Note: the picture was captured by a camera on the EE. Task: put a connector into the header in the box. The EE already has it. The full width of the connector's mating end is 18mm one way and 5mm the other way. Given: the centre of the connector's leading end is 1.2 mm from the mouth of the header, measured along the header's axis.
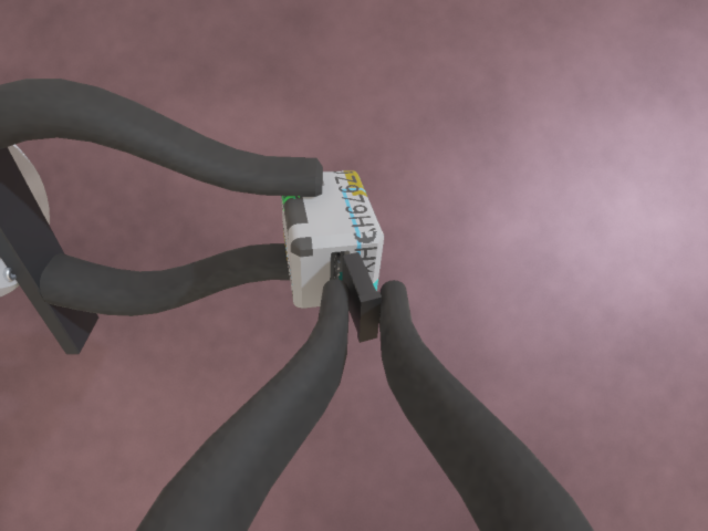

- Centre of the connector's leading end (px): [350, 273]
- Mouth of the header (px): [339, 275]
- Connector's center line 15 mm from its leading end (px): [366, 314]
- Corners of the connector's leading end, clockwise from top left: [341, 254], [359, 250], [357, 290], [342, 294]
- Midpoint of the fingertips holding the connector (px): [364, 301]
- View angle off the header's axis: 45°
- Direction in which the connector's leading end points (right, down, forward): [-0.31, -0.72, 0.62]
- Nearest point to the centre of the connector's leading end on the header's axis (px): [340, 278]
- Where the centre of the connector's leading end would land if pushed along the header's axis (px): [349, 271]
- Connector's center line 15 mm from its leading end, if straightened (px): [361, 311]
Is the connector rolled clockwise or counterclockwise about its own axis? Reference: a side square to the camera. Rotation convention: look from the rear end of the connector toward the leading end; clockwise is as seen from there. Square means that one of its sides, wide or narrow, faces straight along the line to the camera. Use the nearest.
Clockwise
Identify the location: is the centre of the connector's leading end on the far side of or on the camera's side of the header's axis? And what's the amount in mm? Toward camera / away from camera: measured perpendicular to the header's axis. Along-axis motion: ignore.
Camera's side, 1 mm
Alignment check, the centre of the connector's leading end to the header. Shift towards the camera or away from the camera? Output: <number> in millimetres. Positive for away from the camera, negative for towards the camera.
1
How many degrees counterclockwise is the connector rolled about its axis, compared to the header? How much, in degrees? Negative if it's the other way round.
4
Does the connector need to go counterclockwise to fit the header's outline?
No
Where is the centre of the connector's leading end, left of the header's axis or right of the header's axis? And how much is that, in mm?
Right, 3 mm
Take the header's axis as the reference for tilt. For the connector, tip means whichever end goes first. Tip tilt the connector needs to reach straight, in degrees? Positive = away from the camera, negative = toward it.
+7°
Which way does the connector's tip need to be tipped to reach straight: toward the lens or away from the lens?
Away from the lens, by 7°.
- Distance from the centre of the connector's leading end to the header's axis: 3 mm
